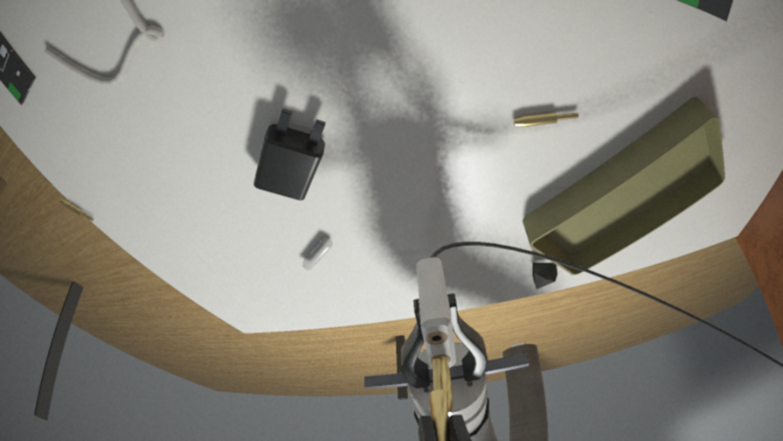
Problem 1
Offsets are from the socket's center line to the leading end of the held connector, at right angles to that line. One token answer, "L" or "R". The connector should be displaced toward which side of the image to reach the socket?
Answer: R
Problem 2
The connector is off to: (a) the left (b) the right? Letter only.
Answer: a
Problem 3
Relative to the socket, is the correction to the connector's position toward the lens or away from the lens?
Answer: Toward the lens
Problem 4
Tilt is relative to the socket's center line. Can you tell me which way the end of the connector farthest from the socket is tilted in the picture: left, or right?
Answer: Left
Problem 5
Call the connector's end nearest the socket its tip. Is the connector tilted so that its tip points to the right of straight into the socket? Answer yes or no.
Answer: yes
